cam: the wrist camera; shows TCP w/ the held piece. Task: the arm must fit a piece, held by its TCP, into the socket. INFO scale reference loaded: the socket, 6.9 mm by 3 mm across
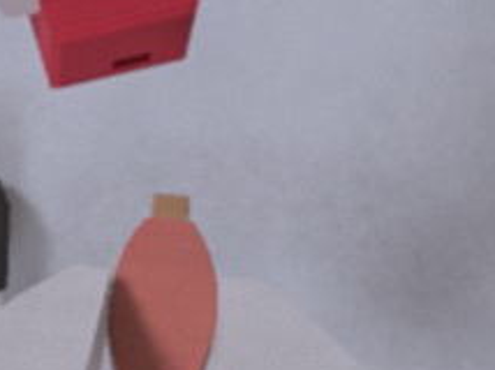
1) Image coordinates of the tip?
(171, 199)
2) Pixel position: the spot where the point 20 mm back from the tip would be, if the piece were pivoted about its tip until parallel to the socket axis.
(208, 311)
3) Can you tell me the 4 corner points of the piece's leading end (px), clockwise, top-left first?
(153, 192), (190, 196), (188, 206), (152, 202)
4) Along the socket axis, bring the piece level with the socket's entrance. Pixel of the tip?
(128, 68)
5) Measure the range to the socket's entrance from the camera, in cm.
19.1 cm
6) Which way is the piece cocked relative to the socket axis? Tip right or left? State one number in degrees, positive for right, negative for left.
15
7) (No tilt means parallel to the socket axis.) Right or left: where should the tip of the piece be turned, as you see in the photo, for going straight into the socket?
left
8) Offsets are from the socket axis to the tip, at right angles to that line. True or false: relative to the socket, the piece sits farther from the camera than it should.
True
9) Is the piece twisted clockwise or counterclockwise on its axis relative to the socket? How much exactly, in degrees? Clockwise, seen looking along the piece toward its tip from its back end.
Can't tell exactly from this view: probably between 13° clockwise and 17° counterclockwise. A closer look or another angle would help.
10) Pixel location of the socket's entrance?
(131, 60)
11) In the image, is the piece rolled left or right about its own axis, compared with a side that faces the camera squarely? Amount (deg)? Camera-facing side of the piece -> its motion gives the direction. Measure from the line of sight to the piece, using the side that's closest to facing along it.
Unclear from this view: somewhere between 23° left and 7° right. A closer look or another angle would help.
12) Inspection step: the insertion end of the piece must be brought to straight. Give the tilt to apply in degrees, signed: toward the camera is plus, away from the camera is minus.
30°
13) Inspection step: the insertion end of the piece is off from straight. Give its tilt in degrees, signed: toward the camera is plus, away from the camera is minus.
-30°
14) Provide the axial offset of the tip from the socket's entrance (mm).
25
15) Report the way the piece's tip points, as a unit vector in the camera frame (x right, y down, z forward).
[0.12, -0.73, 0.67]
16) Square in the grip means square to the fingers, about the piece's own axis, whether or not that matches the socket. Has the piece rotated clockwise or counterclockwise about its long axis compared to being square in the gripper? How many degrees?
Hard to tell from this view: probably between 12° clockwise and 18° counterclockwise. A closer look or another angle would help.
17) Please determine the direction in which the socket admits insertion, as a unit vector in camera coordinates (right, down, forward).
[-0.26, -0.92, 0.29]
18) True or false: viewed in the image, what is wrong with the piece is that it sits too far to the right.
False
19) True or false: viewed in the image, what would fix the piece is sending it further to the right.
True
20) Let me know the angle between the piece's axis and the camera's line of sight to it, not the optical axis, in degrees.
41
